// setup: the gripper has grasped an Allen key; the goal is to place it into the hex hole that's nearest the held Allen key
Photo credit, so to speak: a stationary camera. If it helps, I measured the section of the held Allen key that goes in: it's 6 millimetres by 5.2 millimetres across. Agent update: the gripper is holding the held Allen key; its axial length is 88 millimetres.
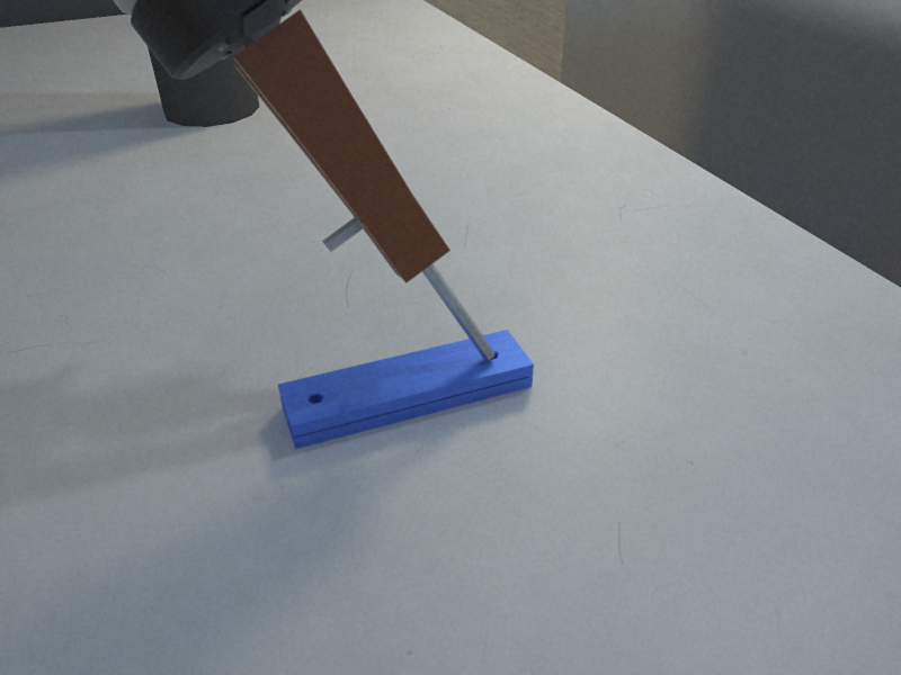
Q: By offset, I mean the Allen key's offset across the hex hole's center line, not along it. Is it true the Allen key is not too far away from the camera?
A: Yes
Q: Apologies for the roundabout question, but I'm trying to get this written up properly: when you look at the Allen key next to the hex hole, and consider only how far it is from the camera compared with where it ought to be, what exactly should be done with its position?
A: Move it farther from the camera
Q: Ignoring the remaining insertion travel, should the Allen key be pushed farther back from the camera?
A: Yes.
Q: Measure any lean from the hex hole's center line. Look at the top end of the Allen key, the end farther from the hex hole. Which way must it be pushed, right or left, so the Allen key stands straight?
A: Right
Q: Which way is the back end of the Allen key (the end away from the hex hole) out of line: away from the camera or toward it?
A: Away from the camera
